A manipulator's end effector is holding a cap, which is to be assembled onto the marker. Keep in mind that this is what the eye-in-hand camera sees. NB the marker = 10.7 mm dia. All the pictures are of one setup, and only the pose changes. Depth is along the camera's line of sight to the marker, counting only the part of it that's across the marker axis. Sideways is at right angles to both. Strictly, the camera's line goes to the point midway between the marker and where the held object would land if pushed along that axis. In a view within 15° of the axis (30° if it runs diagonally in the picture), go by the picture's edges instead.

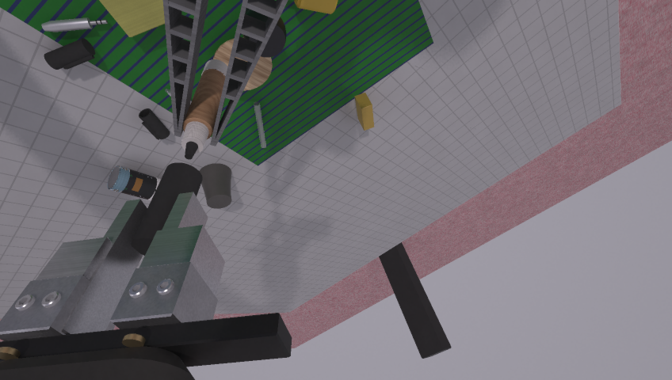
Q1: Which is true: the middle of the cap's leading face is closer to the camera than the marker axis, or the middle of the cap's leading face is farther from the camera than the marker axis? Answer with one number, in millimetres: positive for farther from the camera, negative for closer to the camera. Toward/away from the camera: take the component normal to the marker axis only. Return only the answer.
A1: 1.6

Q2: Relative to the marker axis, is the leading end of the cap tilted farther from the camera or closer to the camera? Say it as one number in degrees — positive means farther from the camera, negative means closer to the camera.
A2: -3
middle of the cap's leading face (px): (184, 174)

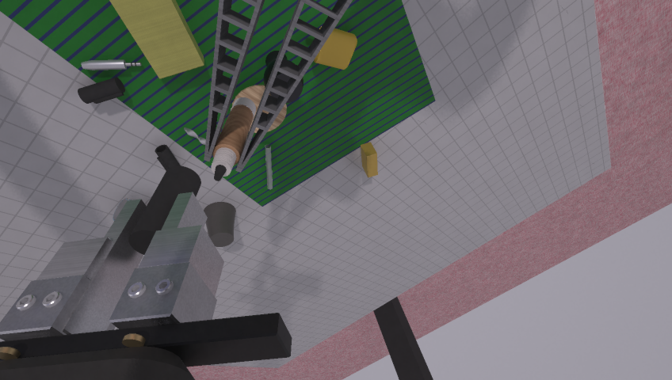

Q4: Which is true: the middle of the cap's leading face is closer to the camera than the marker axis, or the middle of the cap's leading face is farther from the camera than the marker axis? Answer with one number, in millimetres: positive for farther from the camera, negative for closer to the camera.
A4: -0.7

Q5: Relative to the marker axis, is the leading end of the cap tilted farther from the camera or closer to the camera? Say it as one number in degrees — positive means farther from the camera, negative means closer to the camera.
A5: -1
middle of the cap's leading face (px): (183, 179)

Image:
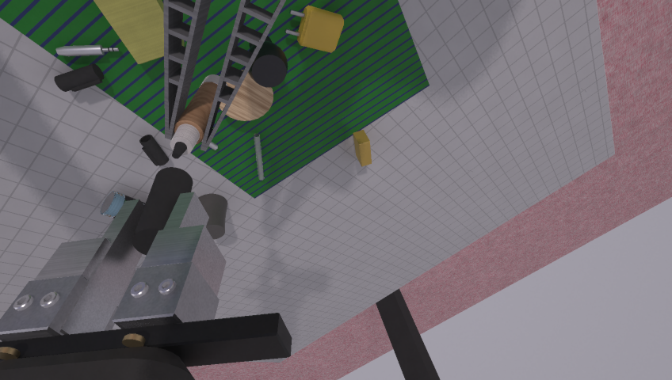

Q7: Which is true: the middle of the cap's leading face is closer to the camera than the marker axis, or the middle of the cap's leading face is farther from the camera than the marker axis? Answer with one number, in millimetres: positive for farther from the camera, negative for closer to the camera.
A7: 6.6

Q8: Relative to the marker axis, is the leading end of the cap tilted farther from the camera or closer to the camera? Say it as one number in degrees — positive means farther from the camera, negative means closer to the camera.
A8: 6
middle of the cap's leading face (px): (174, 180)

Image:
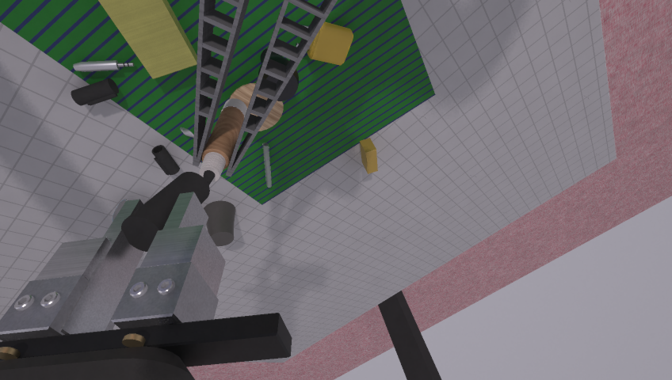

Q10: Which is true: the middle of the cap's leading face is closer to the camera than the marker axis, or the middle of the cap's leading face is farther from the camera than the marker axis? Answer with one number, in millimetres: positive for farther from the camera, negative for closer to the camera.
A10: -1.6

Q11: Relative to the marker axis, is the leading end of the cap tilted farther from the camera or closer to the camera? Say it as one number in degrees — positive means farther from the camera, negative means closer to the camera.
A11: 7
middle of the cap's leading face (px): (193, 186)
